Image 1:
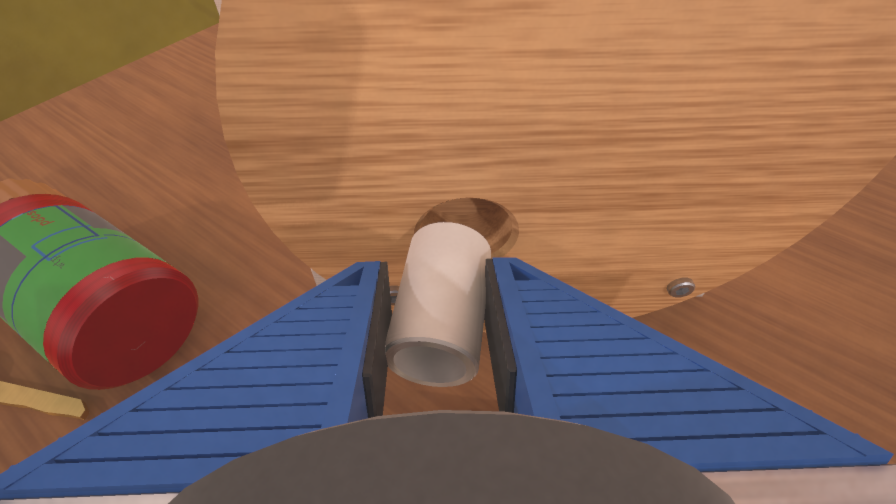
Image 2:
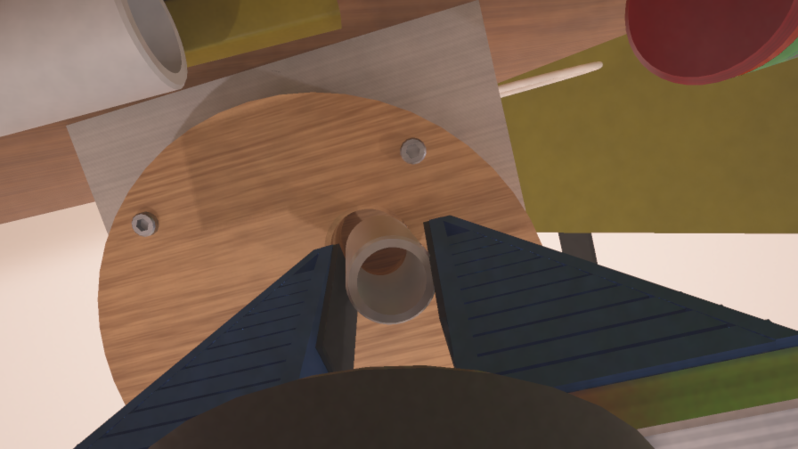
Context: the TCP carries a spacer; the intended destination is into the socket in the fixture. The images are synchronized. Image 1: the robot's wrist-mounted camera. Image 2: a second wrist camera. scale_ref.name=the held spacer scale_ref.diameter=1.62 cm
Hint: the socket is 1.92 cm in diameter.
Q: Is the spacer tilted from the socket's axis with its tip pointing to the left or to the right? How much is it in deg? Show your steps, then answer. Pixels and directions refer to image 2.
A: Tip at (380, 249)
20 mm back along its center line: (389, 273)
If it were straight, that would be at (370, 275)
The difference has a component of 18.4 px to the right
At about 5.33 px/mm, that's 18.4 / 5.33 = 3.5 mm
Its rear end leans asin(3.5 / 20) = 10° that way, so its tip points to the left
Final answer: Left, 10°
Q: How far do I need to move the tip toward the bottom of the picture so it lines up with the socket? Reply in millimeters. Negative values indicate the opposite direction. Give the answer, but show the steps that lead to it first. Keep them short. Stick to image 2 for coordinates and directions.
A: Tip at (380, 249), socket at (368, 248)
Gap along the axis ≈ 4.1 mm
Pushed straight in, it lands at (382, 245)
Its miss has a component of 3.0 px toward the top of the picture
Scale that way ≈ 4.02 px/mm
Offset = 3.0 / 4.02 = 0.7 mm
Final answer: 0.7
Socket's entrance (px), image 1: (466, 235)
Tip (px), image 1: (450, 250)
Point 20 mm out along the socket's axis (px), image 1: (472, 319)
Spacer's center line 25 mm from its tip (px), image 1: (430, 362)
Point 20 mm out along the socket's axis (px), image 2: (356, 272)
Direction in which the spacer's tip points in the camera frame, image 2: [-0.12, -0.15, 0.98]
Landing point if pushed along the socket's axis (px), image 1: (449, 235)
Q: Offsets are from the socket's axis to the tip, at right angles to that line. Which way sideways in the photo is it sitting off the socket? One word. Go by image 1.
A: left
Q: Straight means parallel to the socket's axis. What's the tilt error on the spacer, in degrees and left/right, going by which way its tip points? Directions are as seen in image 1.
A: 10° right
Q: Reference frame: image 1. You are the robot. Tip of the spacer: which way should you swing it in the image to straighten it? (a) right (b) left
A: b
